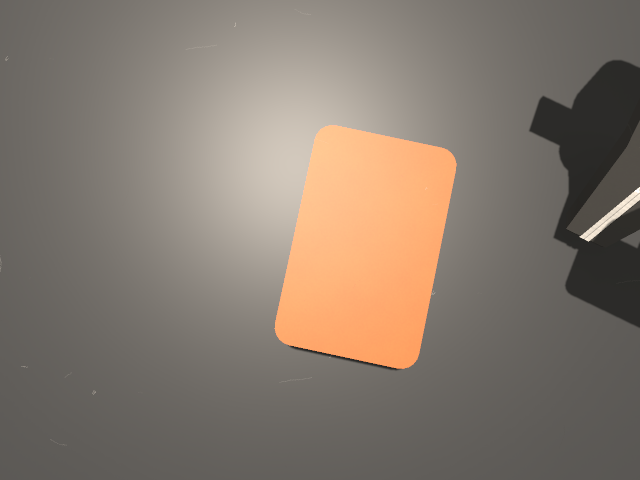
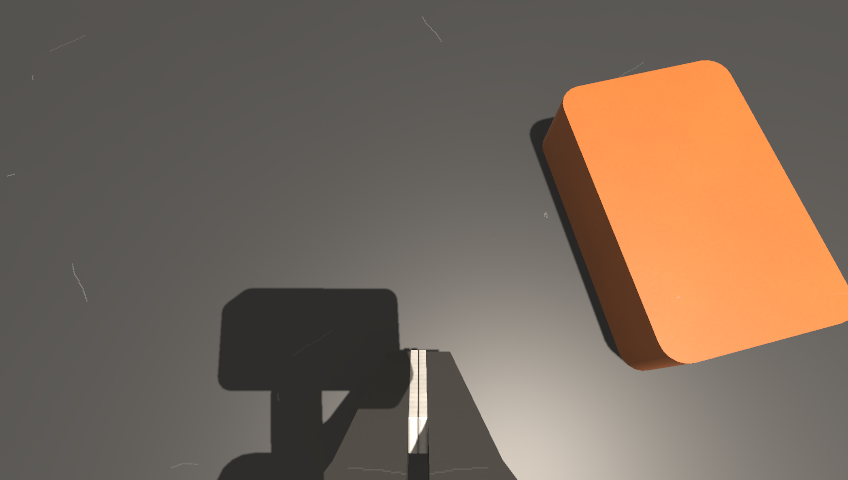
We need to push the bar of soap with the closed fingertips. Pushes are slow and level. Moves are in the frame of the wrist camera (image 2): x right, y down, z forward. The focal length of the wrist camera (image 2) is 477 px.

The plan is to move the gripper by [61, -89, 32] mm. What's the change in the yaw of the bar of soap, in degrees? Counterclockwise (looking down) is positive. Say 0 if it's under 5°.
-29

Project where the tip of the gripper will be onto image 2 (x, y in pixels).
[590, 93]

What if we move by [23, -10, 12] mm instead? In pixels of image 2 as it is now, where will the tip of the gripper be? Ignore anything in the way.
[491, 323]

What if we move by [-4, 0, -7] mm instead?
[405, 370]
